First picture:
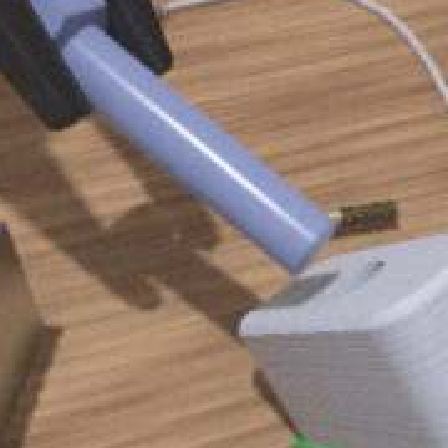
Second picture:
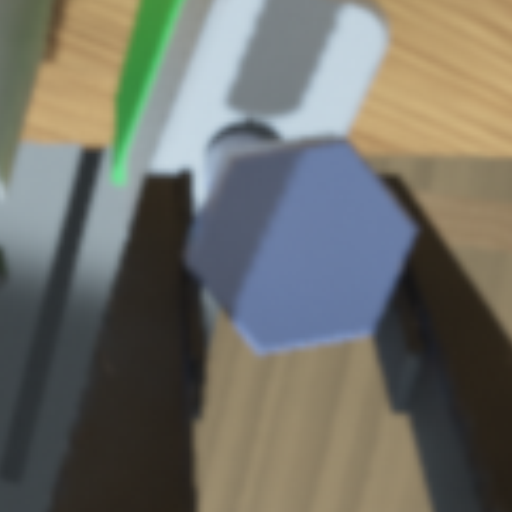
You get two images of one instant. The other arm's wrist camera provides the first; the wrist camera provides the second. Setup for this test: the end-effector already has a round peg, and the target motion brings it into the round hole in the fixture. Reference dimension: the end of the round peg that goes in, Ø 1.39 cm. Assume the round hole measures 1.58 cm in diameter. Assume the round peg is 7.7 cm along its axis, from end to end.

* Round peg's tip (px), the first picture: (314, 249)
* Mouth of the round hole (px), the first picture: (350, 281)
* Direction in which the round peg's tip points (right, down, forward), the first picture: [0.75, 0.65, -0.13]
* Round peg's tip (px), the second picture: (241, 172)
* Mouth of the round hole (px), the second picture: (246, 155)
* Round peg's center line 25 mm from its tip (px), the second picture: (254, 188)
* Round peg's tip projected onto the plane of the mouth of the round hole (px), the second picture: (236, 145)
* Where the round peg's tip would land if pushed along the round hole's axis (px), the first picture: (337, 289)

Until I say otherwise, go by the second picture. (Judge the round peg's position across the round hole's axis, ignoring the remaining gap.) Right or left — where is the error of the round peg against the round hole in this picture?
Left

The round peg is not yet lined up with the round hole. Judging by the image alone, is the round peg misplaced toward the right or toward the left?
Toward the left

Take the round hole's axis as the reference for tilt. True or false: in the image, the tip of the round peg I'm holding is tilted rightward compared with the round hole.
False

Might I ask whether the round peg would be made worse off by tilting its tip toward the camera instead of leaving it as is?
No

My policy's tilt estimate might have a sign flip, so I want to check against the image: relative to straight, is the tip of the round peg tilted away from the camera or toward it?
The tip is tilted away from the camera.

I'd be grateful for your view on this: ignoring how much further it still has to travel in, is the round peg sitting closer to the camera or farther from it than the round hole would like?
closer

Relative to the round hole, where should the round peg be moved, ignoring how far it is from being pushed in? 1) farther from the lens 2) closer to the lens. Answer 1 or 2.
1
